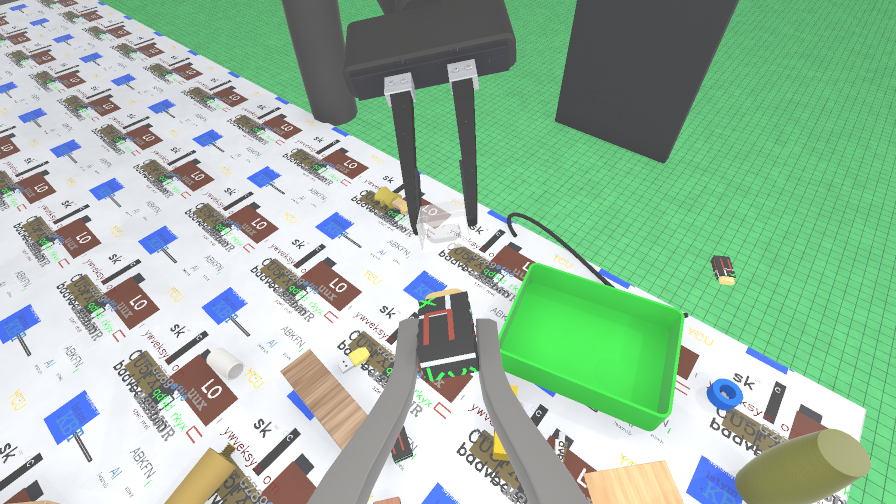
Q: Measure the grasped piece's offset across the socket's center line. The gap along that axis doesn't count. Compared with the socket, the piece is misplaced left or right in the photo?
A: Right
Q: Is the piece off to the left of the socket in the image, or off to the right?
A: It's off to the right.
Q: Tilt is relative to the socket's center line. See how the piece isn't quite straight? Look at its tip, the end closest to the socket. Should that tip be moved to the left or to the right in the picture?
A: Right
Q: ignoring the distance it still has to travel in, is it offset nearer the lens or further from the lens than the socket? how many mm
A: further from the lens, 1.1 mm
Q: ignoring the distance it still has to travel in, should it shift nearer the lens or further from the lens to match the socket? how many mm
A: nearer the lens, 1.1 mm
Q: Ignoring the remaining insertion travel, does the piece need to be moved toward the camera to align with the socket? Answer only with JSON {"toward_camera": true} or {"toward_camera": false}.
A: {"toward_camera": true}
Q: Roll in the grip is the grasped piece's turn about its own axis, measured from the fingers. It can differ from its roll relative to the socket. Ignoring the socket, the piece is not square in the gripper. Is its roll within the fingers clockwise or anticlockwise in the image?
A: Anticlockwise
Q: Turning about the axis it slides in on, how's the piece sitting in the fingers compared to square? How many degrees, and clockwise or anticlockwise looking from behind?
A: 12 degrees anticlockwise
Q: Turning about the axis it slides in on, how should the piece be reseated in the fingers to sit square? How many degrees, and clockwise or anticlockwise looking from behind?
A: 12 degrees clockwise
